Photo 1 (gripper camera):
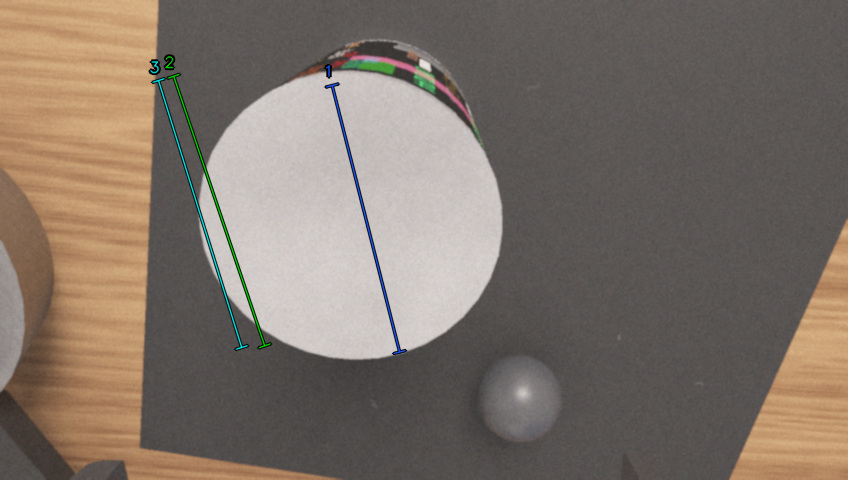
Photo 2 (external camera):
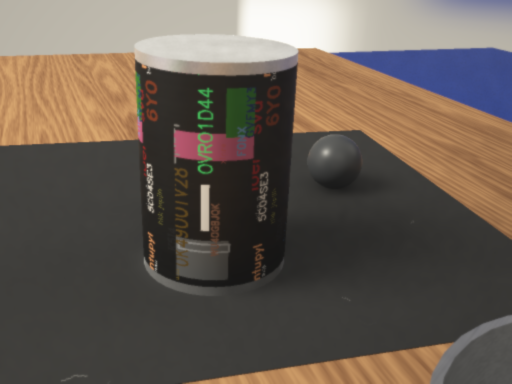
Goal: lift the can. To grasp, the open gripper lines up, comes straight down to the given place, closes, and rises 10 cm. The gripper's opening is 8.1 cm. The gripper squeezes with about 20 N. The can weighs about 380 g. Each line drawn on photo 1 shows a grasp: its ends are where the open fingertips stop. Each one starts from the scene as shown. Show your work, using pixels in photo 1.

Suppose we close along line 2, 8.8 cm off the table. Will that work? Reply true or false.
Open fingertips: [173, 76] and [264, 345]
Way in: clear.
The fingers overlap it by 2.2 cm from their tips.
They meet a corner or a slope.
That's too steep for friction to hold.
Answer: false

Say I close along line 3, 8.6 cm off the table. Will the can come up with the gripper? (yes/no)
Open fingertips: [158, 80] and [241, 347]
Way in: clear.
Between the pads: nothing. They close 0.5 cm to the side of it.
Answer: no
